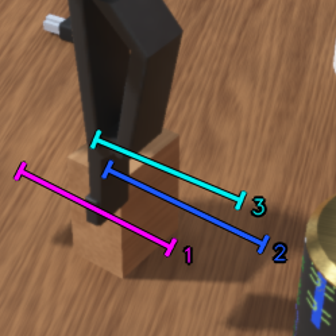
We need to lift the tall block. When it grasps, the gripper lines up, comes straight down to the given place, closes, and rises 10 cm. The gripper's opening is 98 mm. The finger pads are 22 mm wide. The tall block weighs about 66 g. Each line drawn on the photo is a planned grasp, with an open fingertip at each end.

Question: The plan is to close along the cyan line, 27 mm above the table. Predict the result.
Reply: A finger catches its edge, and pushes it aside.
